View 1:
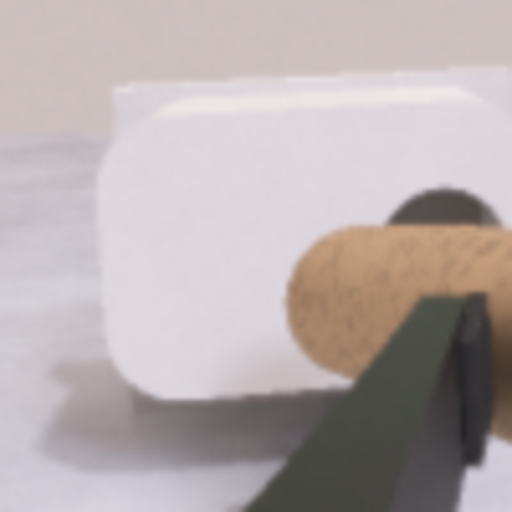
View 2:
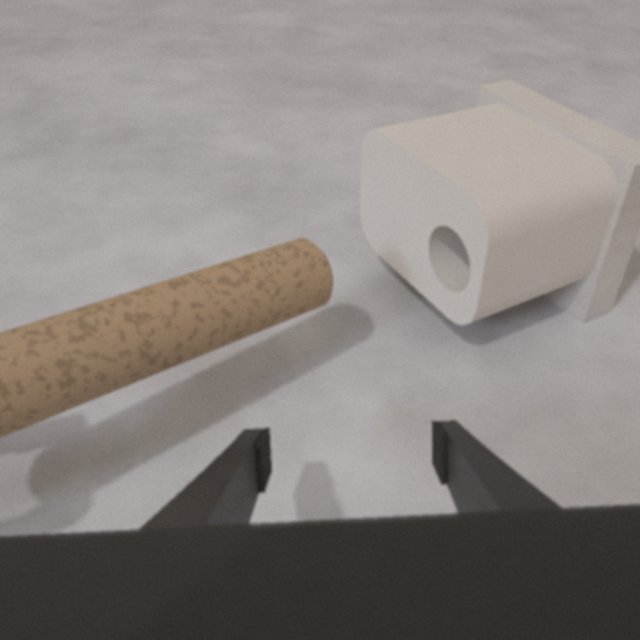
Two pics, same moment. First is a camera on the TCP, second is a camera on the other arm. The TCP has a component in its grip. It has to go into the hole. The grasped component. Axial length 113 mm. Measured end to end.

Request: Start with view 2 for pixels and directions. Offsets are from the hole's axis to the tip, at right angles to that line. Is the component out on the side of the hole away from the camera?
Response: Yes
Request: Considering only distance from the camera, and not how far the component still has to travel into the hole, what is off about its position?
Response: It is too far from the camera
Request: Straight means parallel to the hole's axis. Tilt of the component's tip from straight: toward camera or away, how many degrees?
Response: Away, 13°
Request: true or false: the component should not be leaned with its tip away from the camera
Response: true
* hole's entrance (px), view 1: (444, 252)
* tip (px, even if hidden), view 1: (359, 300)
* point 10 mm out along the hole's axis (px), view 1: (448, 261)
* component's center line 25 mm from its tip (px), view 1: (401, 308)
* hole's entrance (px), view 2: (448, 259)
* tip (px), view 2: (314, 271)
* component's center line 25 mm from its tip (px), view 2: (245, 296)
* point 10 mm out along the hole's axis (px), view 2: (423, 268)
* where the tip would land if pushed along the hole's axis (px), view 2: (421, 238)
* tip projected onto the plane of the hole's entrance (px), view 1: (352, 260)
